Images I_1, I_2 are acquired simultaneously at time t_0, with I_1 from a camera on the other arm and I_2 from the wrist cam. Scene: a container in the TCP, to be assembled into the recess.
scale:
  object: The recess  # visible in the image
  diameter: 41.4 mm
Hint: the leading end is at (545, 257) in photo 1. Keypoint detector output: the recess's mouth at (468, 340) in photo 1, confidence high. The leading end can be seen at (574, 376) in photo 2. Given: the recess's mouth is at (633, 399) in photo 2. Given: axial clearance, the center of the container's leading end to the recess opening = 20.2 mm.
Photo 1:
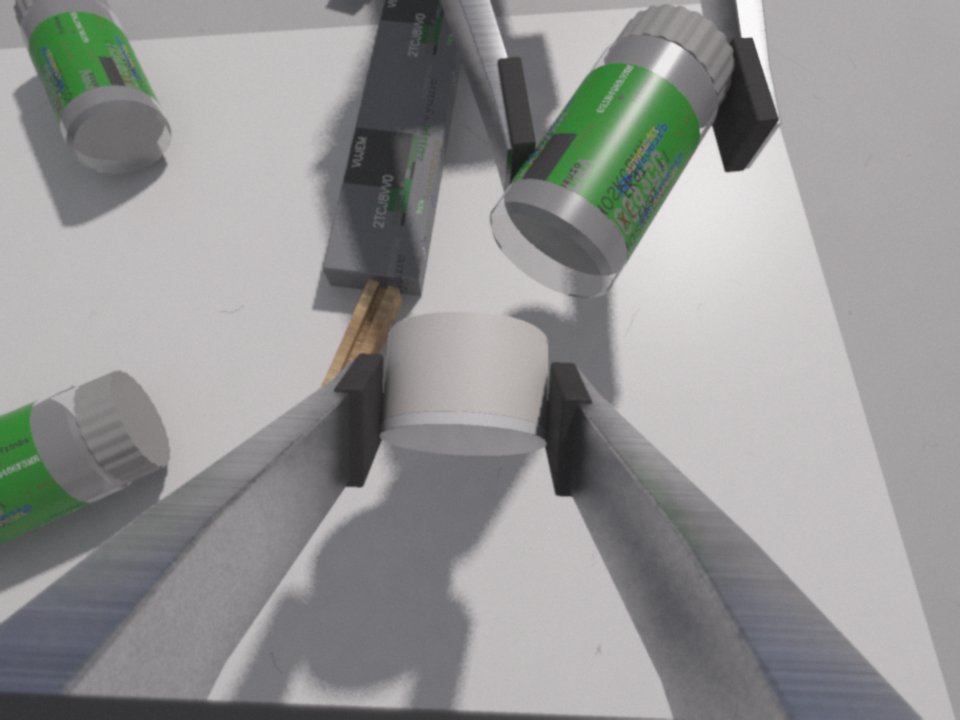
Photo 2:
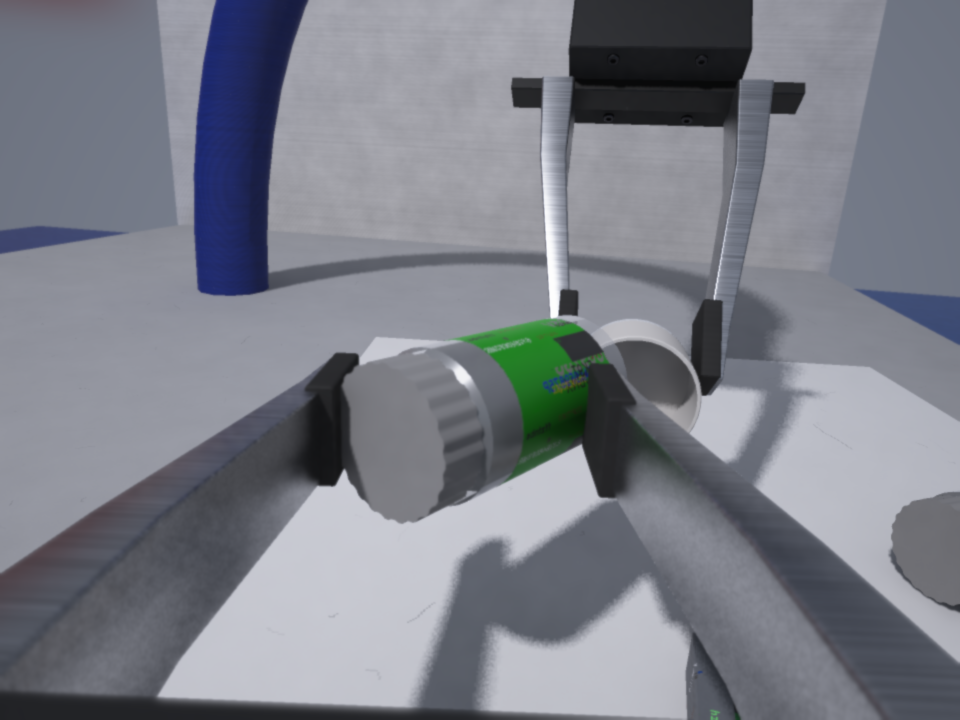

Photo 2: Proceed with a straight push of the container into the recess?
Not yet. Tilt the container's rear end 29.5° right and 3.2° farther from the camera, pivoting on its leading end. Move the container 19 mm right and 14 mm farther from the camera. Then push it straight in.
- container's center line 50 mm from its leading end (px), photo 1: (633, 124)
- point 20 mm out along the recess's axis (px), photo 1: (472, 274)
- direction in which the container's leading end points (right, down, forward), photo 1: [-0.53, 0.81, -0.25]
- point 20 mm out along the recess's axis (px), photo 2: (635, 420)
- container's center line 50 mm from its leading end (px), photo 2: (466, 414)
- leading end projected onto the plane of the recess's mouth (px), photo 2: (577, 359)
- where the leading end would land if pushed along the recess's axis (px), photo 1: (544, 328)
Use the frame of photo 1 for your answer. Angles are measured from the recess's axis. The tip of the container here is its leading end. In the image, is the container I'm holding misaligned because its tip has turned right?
No
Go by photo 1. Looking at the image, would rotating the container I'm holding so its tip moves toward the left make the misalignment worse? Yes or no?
Yes
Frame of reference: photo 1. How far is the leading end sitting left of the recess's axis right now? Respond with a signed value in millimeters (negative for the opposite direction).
-20
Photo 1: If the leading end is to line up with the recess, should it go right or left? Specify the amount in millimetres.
left, 20 mm
